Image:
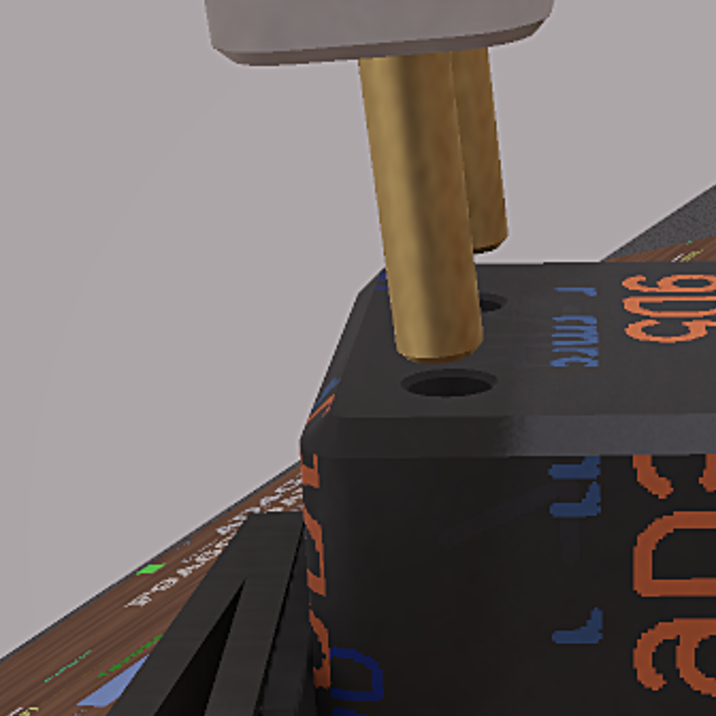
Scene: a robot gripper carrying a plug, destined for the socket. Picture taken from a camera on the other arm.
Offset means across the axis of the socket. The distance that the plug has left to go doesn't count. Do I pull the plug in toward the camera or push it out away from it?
Push it out away from the camera, 19.5 mm.

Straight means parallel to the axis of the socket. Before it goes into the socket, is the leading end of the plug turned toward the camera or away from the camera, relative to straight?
away

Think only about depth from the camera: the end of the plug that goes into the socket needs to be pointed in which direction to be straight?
Toward the camera

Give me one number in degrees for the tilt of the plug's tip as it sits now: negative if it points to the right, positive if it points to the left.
-5°

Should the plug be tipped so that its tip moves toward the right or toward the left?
Its tip should move toward the left.

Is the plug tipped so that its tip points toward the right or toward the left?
Its tip points toward the right.
